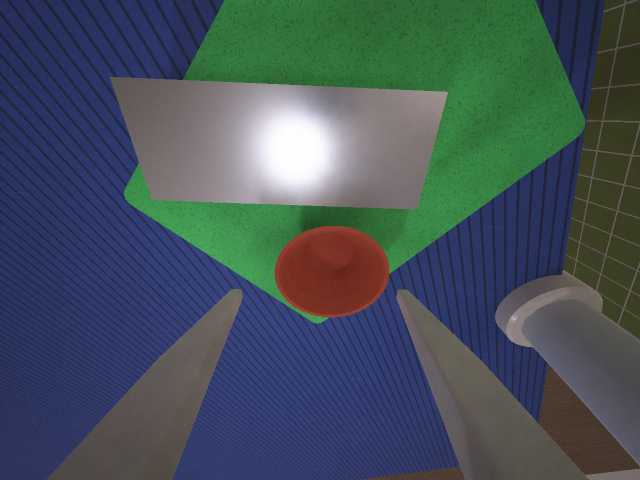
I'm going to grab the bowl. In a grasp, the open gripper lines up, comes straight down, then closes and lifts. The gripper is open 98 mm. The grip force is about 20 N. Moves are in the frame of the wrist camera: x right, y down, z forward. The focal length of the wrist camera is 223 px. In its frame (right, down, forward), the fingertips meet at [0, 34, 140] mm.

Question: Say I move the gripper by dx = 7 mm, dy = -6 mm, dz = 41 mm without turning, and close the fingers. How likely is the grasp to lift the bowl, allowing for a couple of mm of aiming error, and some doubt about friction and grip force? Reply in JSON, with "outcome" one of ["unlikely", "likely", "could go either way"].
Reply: {"outcome": "could go either way"}

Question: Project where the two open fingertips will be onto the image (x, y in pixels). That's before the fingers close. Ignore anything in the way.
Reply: [268, 273] and [388, 274]

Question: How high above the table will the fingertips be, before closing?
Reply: 35 mm
